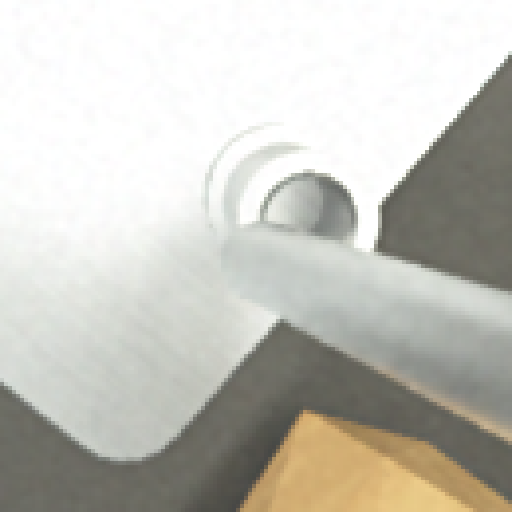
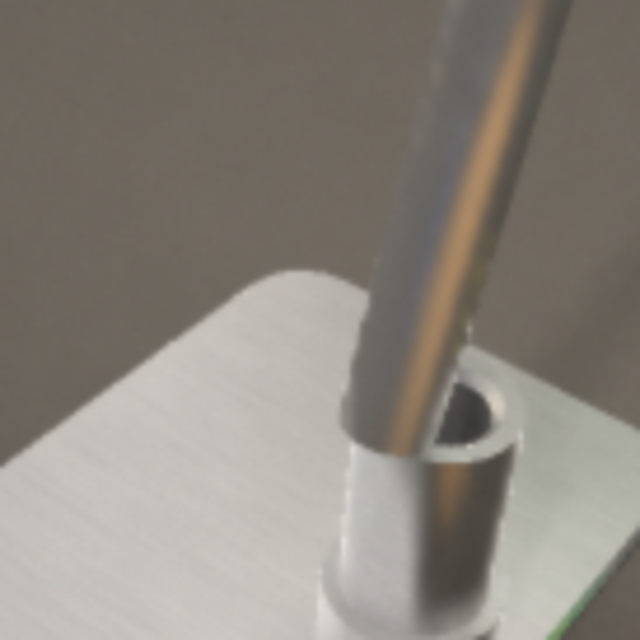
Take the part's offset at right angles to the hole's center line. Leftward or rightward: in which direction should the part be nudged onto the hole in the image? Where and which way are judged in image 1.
Rightward

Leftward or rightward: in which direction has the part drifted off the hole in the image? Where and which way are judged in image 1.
Leftward

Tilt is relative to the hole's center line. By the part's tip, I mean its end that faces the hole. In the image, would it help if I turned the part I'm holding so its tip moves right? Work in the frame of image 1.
Yes

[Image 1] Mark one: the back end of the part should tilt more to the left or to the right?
left

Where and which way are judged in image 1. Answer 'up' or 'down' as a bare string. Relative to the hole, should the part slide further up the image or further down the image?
up

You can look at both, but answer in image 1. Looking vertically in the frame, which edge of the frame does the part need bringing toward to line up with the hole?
The top edge

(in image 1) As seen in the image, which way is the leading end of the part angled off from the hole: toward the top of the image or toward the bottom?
bottom
